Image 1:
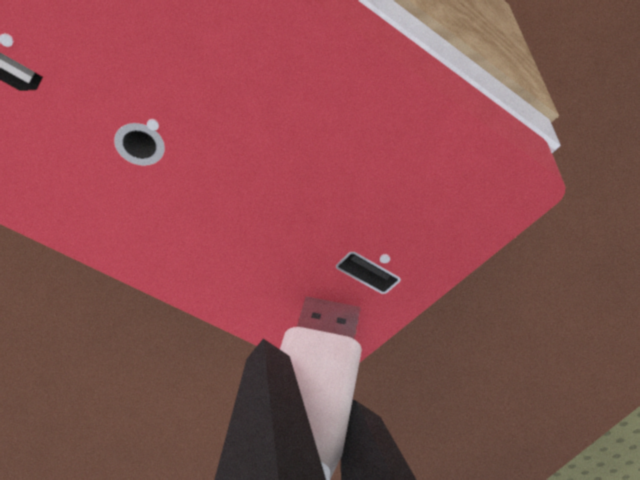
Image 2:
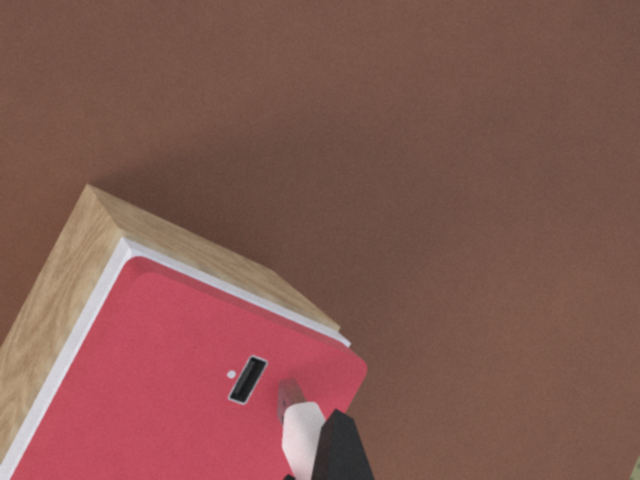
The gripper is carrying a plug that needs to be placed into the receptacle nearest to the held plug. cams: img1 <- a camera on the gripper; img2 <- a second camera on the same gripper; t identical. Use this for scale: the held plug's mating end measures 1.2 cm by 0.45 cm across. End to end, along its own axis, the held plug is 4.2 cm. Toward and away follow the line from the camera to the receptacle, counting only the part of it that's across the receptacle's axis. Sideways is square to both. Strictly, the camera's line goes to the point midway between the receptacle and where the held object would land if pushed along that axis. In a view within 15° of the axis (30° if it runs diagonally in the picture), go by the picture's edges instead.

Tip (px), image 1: [332, 308]
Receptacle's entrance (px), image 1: [368, 273]
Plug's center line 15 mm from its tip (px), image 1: [319, 357]
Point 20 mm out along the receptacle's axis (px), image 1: [371, 348]
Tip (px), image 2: [285, 396]
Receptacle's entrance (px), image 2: [248, 379]
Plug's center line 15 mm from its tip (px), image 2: [303, 433]
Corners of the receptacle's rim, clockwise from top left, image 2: [251, 356], [267, 362], [244, 403], [228, 397]
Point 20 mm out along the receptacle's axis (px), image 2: [276, 417]
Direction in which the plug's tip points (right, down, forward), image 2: [-0.33, -0.45, 0.83]
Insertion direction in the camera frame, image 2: [-0.42, -0.28, 0.86]
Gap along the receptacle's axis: 1.3 mm
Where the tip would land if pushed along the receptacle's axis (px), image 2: [283, 394]
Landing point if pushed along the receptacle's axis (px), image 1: [332, 304]
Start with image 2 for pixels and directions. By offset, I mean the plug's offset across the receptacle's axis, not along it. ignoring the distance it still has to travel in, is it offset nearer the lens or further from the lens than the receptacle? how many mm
further from the lens, 10.9 mm
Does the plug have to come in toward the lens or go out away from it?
in
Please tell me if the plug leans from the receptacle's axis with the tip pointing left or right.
Right
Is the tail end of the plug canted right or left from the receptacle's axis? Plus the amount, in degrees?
10° left
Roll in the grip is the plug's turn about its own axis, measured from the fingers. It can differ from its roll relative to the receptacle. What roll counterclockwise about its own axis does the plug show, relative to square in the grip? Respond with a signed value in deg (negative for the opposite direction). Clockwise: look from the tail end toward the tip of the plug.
+31
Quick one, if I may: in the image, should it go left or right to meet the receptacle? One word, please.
left
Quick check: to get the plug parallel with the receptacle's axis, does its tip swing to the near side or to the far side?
Far side
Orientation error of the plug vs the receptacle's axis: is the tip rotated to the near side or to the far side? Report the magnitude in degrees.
5° to the near side
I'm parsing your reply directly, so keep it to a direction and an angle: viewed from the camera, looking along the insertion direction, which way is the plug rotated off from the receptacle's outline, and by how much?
counterclockwise 31°
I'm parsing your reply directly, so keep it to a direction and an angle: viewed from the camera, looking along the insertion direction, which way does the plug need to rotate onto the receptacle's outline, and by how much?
clockwise 31°
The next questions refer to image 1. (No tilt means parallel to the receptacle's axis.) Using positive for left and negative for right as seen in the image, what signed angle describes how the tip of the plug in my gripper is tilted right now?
-9°
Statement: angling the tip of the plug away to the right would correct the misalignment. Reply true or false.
false
